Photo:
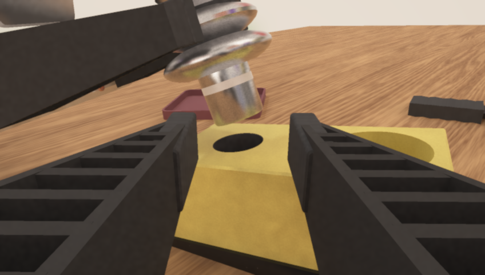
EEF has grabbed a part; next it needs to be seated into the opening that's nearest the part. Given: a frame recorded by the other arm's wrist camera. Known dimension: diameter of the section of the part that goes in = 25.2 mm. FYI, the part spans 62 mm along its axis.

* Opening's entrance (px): (237, 142)
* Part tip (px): (239, 117)
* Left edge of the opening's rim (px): (213, 145)
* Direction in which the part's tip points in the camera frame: [0.33, 0.92, 0.20]
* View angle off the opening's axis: 69 degrees
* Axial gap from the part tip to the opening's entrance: 13.5 mm
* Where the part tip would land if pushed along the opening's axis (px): (243, 142)
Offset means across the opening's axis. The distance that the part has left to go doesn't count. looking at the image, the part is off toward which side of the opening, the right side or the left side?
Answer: the right side
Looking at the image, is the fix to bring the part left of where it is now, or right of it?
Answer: The fix is to bring it left.
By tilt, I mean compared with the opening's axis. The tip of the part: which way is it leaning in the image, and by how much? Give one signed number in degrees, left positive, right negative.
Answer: -11°
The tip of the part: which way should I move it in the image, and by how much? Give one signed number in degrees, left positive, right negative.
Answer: 11°
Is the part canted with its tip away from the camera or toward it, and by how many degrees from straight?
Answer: Tip toward the camera, 8°
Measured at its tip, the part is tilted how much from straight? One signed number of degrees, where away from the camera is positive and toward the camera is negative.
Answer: -8°
